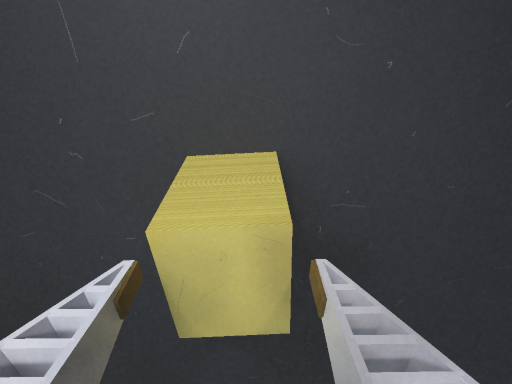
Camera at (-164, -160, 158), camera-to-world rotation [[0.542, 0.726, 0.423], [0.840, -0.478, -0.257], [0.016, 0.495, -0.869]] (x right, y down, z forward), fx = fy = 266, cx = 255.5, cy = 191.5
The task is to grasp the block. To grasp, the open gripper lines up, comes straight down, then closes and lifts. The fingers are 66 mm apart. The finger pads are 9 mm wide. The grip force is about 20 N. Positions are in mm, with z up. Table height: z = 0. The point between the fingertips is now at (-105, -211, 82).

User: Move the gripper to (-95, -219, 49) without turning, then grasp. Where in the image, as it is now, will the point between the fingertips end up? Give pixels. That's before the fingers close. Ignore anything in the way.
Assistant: (229, 238)

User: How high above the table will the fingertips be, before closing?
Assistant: 49 mm

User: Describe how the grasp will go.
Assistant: It's held firmly, and lifts cleanly.
